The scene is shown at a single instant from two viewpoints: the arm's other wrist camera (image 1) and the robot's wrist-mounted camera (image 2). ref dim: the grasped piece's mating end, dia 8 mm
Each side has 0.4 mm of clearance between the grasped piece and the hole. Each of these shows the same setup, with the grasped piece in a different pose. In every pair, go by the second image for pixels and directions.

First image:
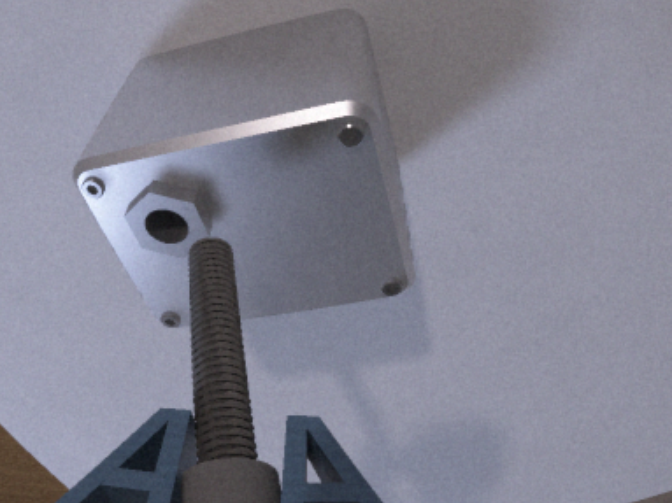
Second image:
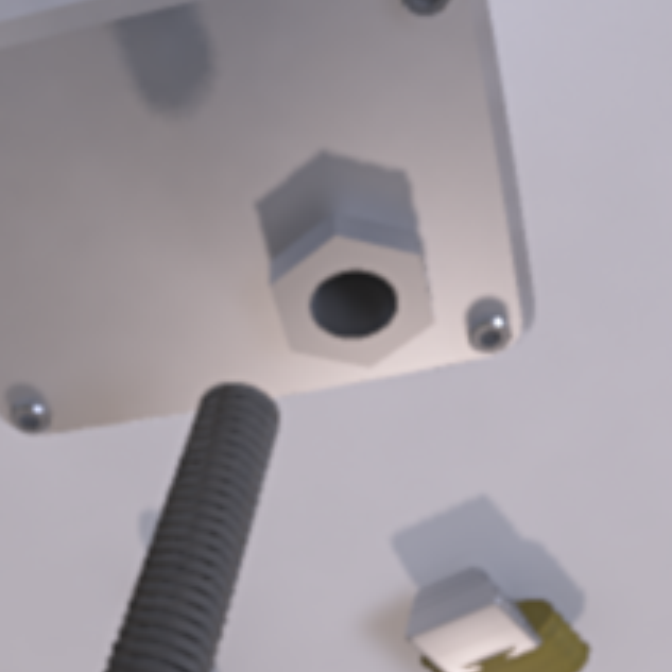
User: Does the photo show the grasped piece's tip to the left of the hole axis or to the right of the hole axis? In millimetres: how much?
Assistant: 11 mm left
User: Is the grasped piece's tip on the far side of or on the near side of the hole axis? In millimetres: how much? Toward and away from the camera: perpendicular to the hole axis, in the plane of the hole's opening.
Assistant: 3 mm to the far side
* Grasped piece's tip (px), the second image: (240, 410)
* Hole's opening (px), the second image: (354, 305)
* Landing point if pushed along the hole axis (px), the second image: (243, 335)
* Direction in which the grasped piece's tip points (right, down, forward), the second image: [0.20, -0.51, 0.84]
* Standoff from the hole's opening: 11 mm

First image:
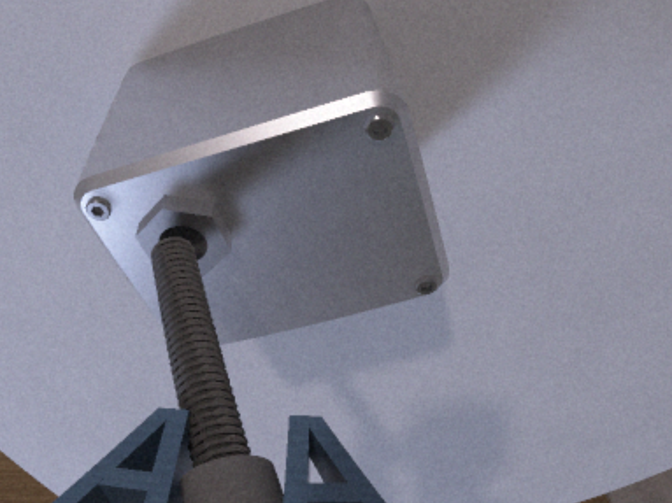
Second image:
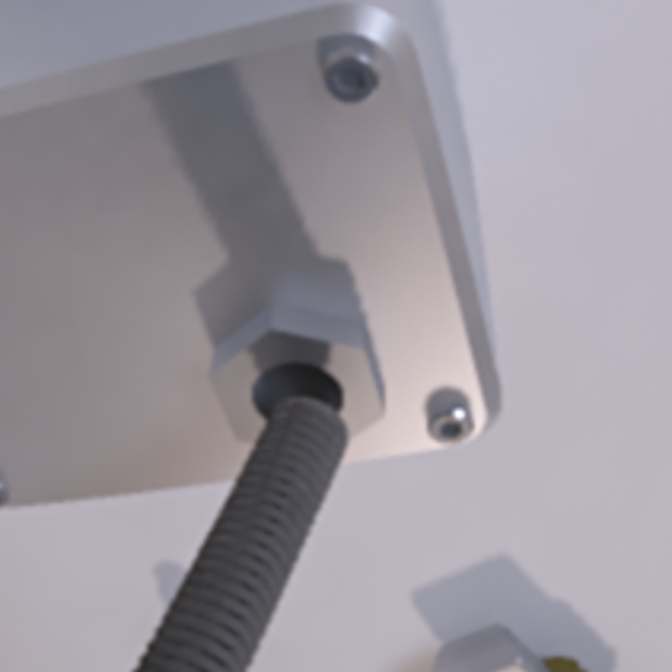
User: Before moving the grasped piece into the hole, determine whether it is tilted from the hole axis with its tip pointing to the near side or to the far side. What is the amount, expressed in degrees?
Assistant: 1° to the far side
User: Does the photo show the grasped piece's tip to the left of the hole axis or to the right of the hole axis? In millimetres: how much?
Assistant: 1 mm right
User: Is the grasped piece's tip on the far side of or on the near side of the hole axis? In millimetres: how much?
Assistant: 1 mm to the far side
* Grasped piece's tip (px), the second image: (310, 427)
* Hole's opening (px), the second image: (297, 397)
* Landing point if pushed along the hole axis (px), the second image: (312, 405)
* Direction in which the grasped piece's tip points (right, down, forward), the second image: [0.34, -0.47, 0.82]
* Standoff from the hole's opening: 3 mm

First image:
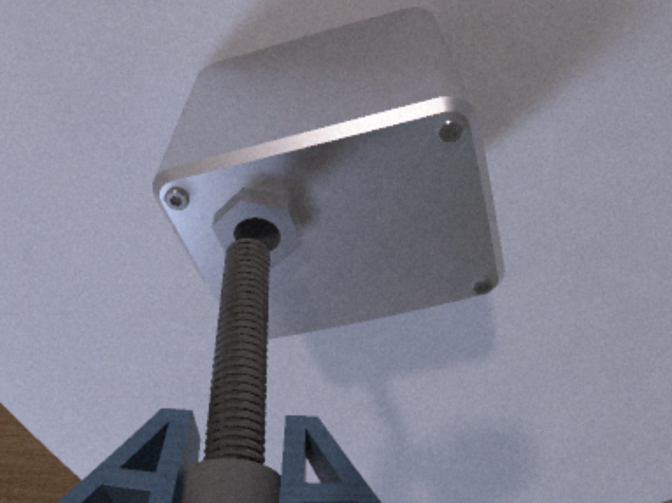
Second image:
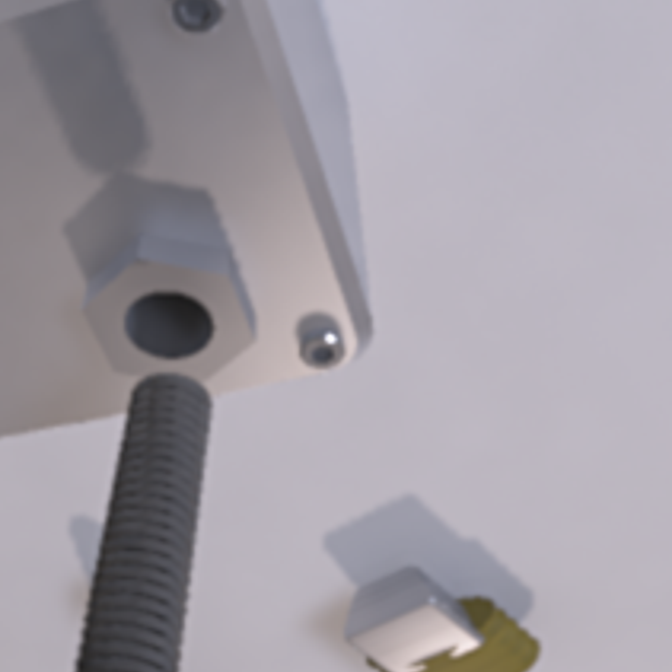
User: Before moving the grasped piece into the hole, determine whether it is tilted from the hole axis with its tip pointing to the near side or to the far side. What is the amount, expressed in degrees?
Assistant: 0°
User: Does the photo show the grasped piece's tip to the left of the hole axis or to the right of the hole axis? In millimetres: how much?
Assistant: 1 mm right
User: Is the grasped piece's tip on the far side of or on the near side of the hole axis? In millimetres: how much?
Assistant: 2 mm to the far side
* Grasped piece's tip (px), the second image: (171, 400)
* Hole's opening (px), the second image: (168, 326)
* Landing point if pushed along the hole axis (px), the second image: (177, 345)
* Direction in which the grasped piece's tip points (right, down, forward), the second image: [0.06, -0.53, 0.84]
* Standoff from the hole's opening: 8 mm
